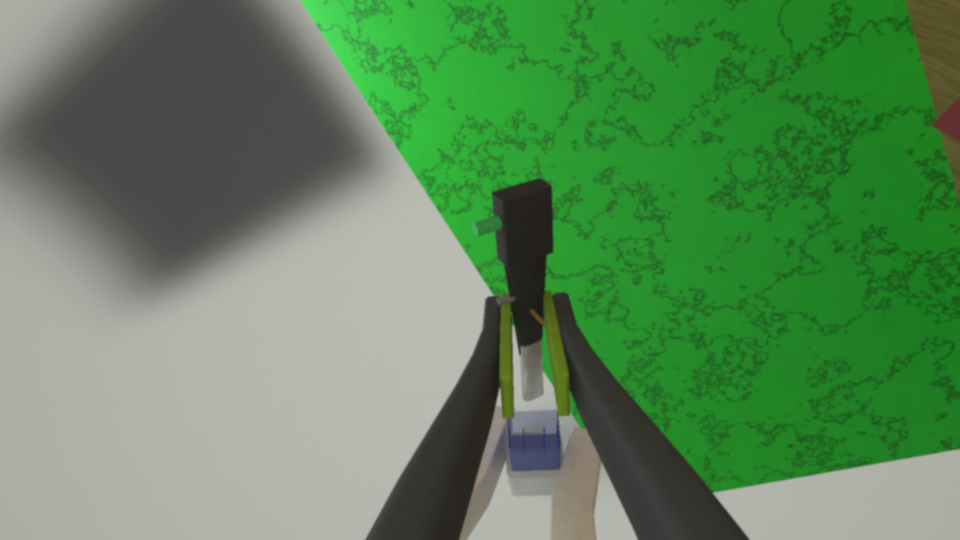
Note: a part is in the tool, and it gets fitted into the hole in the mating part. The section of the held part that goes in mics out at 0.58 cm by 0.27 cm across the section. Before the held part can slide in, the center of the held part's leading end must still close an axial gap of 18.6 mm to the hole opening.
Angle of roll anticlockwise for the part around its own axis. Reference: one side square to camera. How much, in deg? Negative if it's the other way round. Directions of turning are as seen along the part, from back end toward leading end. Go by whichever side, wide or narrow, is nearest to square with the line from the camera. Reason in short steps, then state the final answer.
Across its leading end, its midline runs from (523, 399) to (543, 391)
Square to the camera, that would run from (521, 395) to (544, 394)
So it's rolled about 28° anticlockwise
Final answer: +28
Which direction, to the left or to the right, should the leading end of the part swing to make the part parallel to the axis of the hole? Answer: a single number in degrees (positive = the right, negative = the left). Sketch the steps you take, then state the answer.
Leading end at (533, 395)
50 mm back along its center line: (523, 218)
If it were straight, that would be at (528, 264)
The difference has a component of 3.9 px to the left
At about 5.25 px/mm, that's 3.9 / 5.25 = 0.7 mm
Its back end leans asin(0.7 / 50) = 1° that way, so its leading end points to the right
Final answer: -1
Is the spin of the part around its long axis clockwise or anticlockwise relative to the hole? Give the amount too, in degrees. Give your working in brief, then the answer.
Across its leading end, its midline runs from (523, 399) to (543, 391)
Matched to the hole, that would run from (521, 395) to (544, 394)
So it's rolled about 27° anticlockwise
Final answer: anticlockwise, 27°
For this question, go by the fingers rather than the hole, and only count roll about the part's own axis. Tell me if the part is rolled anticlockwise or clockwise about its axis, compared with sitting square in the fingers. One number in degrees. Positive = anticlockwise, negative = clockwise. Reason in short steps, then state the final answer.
Across its leading end, its midline runs from (523, 399) to (543, 391)
Square in the fingers, that would run from (521, 395) to (544, 394)
So it's rolled about 27° anticlockwise
Final answer: +27
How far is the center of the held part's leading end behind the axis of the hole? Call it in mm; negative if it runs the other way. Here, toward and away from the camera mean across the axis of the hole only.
+0.4
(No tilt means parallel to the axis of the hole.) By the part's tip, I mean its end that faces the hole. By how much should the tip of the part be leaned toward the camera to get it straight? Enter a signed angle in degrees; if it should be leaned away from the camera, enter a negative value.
-16°
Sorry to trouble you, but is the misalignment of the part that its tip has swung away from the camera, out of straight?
No
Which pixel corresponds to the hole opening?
(533, 429)
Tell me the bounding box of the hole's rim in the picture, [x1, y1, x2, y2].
[522, 423, 544, 434]
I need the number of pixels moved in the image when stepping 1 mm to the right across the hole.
3.7
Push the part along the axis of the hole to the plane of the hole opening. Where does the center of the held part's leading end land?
(534, 427)
